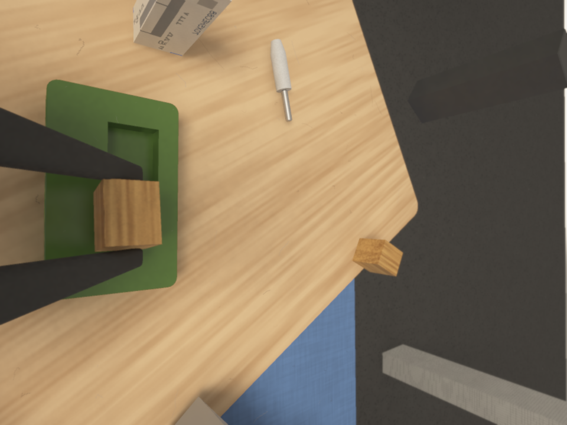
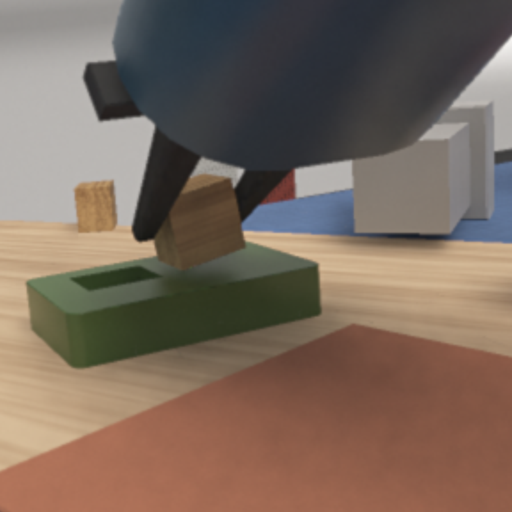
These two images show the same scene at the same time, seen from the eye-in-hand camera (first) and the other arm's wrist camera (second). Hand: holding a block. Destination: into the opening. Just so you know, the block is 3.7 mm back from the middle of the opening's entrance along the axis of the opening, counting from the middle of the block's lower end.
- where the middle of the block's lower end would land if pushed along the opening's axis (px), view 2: (202, 265)
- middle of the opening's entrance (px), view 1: (134, 155)
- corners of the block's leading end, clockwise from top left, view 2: (158, 260), (218, 239), (246, 247), (182, 271)
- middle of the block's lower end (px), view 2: (201, 254)
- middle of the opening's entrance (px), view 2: (115, 277)
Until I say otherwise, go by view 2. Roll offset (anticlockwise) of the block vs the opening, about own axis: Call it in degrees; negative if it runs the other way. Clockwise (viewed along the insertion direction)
1
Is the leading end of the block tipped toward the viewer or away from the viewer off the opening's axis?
away
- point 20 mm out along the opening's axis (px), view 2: (108, 213)
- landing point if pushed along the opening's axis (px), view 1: (118, 221)
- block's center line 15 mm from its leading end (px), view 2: (191, 208)
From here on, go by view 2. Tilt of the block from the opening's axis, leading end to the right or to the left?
right
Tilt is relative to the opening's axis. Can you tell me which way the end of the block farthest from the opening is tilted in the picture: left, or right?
Left
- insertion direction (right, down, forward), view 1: [-0.59, 0.00, 0.81]
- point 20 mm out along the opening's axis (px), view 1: (147, 146)
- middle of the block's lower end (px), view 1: (120, 221)
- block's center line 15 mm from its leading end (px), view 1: (128, 215)
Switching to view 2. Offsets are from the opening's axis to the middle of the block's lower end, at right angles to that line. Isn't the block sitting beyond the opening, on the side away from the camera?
Yes
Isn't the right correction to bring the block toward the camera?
Yes
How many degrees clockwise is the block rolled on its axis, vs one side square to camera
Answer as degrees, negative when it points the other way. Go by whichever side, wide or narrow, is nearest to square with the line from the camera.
-24
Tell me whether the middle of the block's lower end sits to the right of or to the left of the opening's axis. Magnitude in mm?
27.3 mm right
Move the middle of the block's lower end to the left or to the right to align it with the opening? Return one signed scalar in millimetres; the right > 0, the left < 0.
-27.3
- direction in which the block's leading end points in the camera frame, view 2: [0.24, 0.94, 0.25]
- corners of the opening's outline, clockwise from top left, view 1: (107, 121), (158, 129), (158, 186), (107, 182)
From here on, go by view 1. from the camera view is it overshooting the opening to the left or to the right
to the left
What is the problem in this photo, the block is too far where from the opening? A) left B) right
A
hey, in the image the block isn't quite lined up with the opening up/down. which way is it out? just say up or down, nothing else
down
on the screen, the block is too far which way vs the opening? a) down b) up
a
